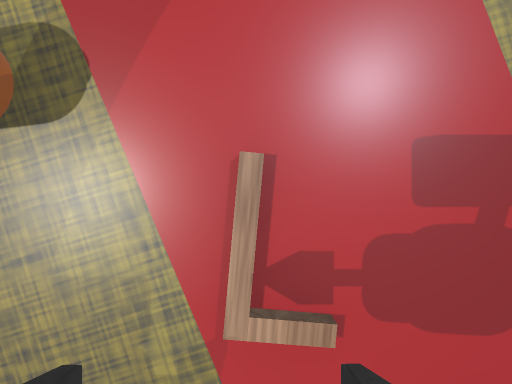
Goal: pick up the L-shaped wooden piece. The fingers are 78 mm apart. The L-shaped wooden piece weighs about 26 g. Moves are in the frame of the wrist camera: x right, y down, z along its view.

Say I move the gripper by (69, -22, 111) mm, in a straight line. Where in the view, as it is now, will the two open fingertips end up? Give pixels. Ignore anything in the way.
(284, 248) and (410, 249)

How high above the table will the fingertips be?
18 mm

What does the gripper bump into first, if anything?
Nothing

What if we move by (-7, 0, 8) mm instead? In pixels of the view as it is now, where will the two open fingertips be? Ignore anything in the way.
(73, 366) and (314, 365)

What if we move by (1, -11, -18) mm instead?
(52, 374) and (362, 373)

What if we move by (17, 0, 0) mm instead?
(138, 381) and (395, 380)

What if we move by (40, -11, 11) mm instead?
(218, 329) and (450, 329)

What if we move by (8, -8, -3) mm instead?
(105, 359) and (369, 358)

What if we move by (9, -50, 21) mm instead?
(135, 210) and (352, 211)
